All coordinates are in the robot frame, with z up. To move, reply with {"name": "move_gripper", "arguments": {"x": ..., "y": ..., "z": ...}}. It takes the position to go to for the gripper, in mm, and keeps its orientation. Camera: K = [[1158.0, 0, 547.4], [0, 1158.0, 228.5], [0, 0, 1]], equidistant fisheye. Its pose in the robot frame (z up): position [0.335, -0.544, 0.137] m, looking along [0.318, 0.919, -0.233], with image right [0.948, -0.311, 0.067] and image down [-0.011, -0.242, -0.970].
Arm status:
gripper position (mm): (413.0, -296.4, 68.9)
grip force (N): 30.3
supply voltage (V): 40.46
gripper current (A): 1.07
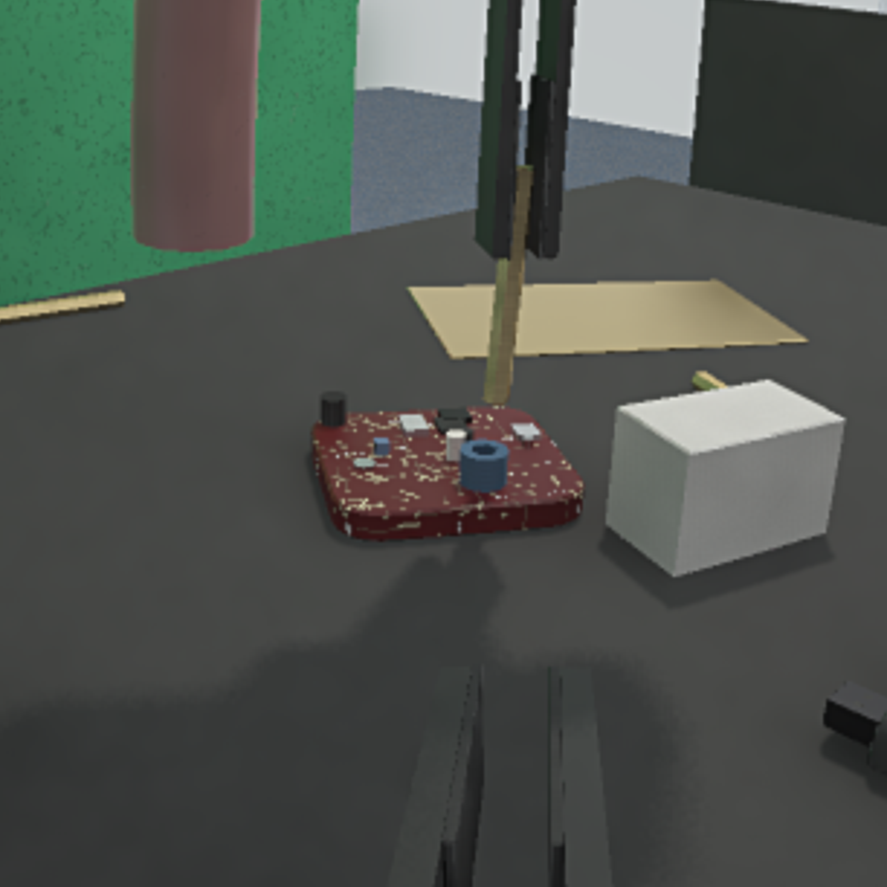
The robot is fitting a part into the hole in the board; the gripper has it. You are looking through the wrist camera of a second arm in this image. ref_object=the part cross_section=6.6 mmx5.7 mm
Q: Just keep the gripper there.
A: {"name": "move_gripper", "arguments": {"x": 413.0, "y": -296.4, "z": 68.9}}
